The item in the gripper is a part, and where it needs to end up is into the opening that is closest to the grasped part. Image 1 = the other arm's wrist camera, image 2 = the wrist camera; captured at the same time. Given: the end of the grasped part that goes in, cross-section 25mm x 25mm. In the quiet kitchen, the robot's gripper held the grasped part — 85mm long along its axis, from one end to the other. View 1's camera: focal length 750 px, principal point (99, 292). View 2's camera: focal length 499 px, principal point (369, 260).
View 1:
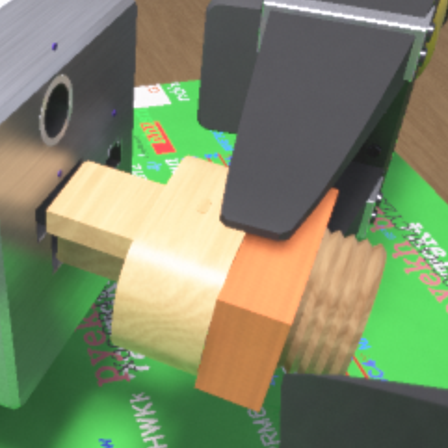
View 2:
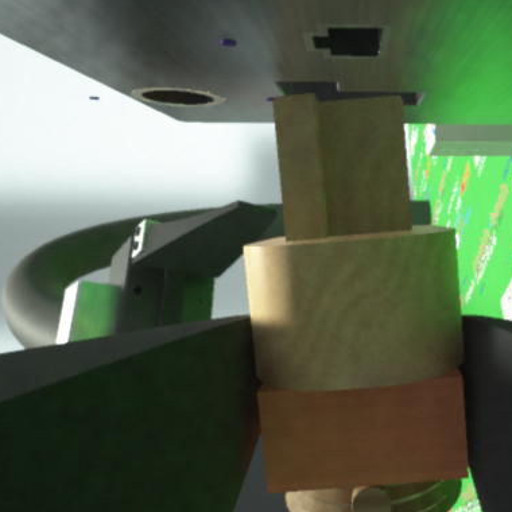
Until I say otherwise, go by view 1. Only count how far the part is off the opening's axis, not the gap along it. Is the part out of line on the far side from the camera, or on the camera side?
On the camera side, 1.8 mm.
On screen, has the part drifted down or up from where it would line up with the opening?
Up
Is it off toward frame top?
Yes
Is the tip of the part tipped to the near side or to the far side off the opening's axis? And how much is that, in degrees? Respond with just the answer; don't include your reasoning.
3.9° to the near side
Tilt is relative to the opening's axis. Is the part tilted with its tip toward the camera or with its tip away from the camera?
It's tilted 3.9° with its tip toward the camera.
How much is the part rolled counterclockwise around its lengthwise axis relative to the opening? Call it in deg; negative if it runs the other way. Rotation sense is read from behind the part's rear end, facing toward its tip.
2.0
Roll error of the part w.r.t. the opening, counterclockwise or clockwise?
Counterclockwise
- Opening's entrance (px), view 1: (61, 223)
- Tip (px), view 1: (64, 218)
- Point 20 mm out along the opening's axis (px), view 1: (124, 241)
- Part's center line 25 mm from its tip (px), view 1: (145, 245)
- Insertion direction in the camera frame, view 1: [-0.91, -0.28, 0.31]
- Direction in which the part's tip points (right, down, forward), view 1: [-0.91, -0.33, 0.24]
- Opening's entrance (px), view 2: (353, 99)
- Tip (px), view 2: (342, 105)
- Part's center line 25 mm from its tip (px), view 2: (352, 223)
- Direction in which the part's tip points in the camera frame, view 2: [-0.08, -0.99, -0.09]
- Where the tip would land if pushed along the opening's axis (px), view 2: (342, 99)
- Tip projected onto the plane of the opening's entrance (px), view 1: (61, 217)
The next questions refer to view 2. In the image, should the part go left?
No
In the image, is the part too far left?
Yes
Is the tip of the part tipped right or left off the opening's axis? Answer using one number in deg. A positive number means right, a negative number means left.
-4.6
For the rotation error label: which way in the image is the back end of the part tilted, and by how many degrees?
Right, 4.6°
